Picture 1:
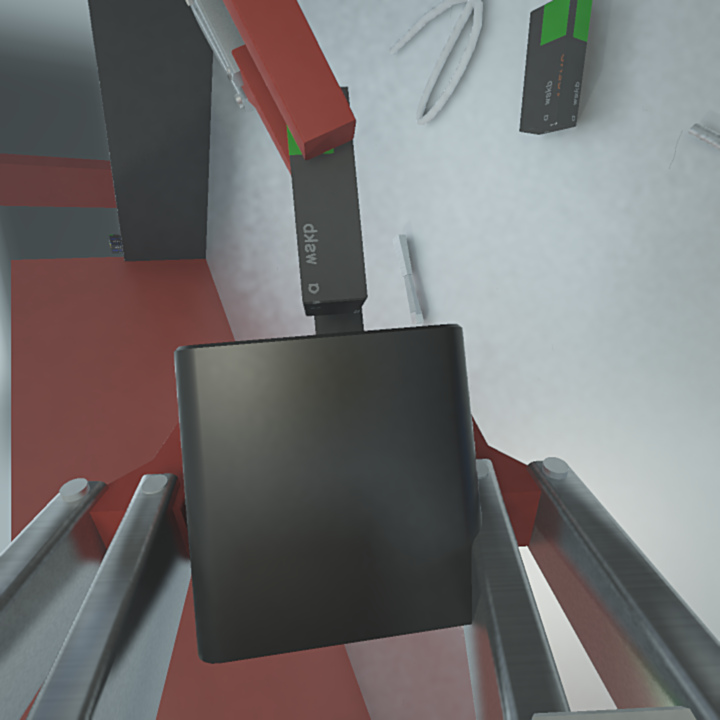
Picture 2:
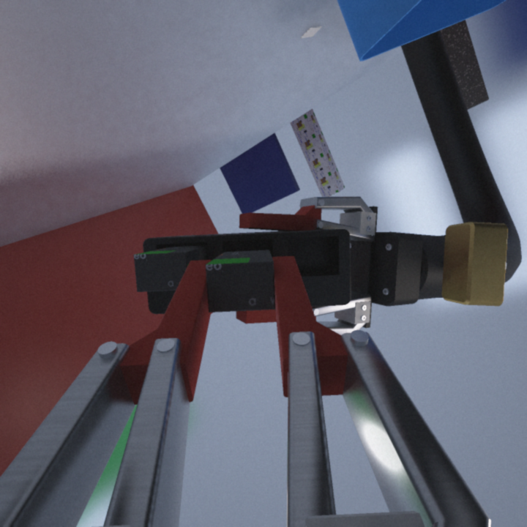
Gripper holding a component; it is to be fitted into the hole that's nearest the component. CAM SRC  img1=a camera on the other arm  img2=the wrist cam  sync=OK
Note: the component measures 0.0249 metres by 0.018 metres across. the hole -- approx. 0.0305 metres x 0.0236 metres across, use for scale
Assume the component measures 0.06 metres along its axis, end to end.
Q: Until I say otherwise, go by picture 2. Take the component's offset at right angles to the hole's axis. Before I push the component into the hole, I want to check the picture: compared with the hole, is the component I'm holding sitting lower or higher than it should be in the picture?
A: lower
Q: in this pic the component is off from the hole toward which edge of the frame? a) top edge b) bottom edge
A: b
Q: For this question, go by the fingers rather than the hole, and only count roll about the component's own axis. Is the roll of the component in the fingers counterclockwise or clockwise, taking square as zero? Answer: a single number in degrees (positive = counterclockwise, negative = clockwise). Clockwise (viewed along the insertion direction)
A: 0.0
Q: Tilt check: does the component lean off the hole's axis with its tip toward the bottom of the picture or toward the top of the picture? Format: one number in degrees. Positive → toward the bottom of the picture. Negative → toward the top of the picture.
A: 0.0
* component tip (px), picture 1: (334, 308)
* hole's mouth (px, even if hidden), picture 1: (346, 352)
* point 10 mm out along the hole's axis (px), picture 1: (343, 319)
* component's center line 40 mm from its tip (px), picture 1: (322, 178)
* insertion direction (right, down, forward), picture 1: [0.09, 1.00, -0.03]
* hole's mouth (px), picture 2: (248, 259)
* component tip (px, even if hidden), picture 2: (247, 266)
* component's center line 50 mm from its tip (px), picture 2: (242, 282)
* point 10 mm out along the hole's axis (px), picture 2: (247, 261)
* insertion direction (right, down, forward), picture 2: [-0.01, -0.11, 0.99]
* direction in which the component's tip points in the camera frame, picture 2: [-0.01, -0.11, 0.99]
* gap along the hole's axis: 13.4 mm
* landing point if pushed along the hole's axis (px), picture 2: (248, 264)
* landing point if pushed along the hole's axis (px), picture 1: (338, 352)
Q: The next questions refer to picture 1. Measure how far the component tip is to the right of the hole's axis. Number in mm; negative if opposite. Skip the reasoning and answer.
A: -2.7
